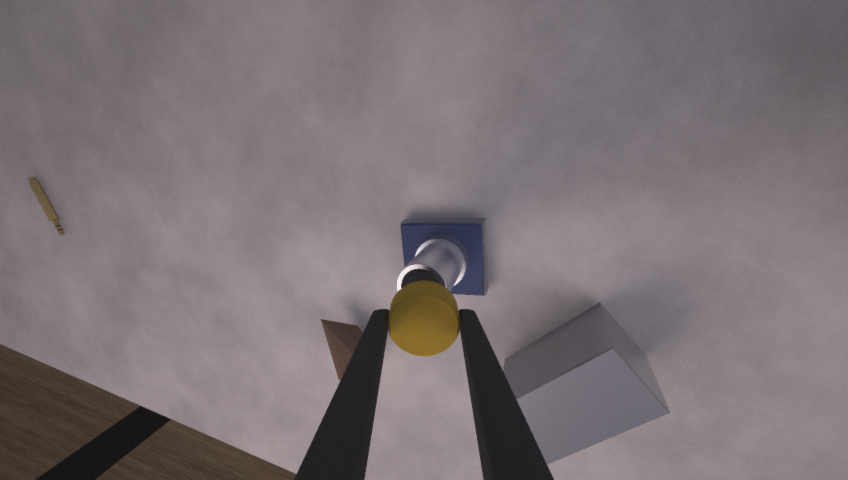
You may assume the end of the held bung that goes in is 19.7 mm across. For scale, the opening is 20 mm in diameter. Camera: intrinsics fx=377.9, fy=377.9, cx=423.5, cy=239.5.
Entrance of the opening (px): (421, 288)
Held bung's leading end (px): (424, 288)
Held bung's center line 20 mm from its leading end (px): (424, 309)
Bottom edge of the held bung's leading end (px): (424, 304)
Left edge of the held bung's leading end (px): (406, 288)
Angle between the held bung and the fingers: 0°
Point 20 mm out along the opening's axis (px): (406, 307)
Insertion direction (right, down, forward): [0.30, -0.29, 0.91]
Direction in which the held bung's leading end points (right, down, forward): [0.00, -0.30, 0.95]
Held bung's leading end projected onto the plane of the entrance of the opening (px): (425, 286)
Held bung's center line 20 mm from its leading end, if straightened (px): (409, 308)
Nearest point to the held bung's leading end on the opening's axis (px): (419, 290)
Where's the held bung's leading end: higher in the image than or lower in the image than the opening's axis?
Higher
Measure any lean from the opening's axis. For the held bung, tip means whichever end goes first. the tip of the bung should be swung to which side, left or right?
right
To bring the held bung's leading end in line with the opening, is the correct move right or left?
Left
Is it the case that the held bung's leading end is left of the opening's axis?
No
